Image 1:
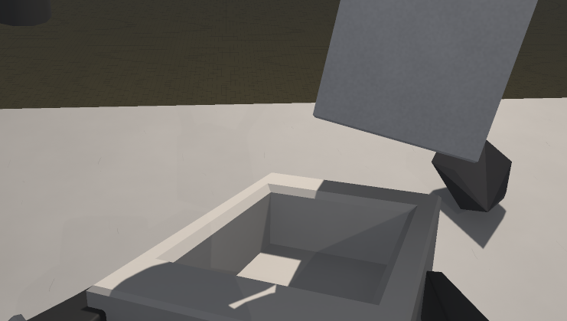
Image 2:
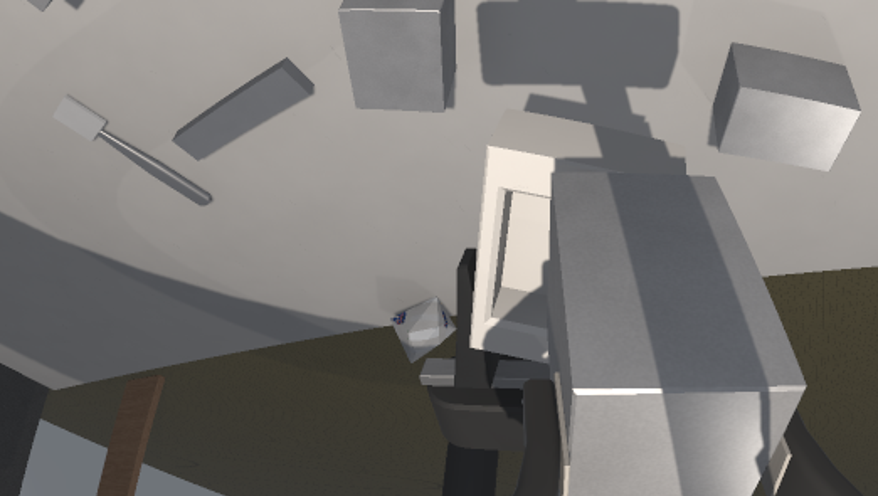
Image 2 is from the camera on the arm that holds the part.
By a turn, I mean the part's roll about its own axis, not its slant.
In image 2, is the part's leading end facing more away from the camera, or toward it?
Away

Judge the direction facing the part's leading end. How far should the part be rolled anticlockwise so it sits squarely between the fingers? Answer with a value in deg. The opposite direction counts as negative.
0

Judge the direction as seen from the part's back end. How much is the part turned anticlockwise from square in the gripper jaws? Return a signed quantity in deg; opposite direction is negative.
0
